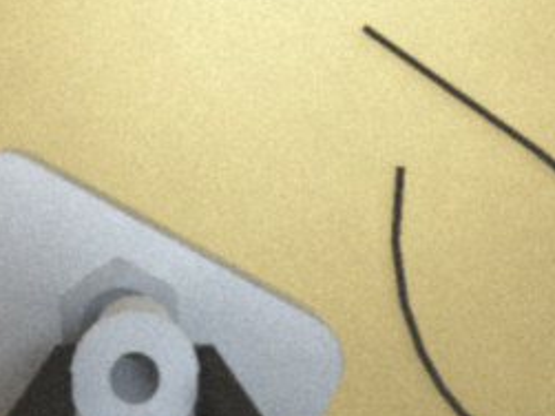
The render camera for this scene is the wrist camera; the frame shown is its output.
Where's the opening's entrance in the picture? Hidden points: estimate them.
(119, 328)
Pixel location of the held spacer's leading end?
(134, 337)
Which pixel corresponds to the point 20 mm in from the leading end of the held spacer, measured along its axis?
(134, 370)
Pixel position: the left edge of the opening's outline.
(80, 326)
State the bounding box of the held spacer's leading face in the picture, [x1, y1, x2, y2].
[94, 296, 174, 379]
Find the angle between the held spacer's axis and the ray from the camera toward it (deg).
16°
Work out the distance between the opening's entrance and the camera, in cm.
17.8 cm
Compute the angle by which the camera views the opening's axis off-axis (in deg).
15°
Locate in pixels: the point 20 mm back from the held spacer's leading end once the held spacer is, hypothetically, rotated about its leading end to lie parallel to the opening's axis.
(134, 370)
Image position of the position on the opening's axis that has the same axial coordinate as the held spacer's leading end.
(118, 336)
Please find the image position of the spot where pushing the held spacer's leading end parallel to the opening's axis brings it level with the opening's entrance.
(134, 329)
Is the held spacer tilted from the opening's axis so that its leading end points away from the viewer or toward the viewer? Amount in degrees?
0°
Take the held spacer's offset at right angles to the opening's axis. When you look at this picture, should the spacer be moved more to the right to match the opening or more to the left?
left
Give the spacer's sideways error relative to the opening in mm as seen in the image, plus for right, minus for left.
+3.3 mm
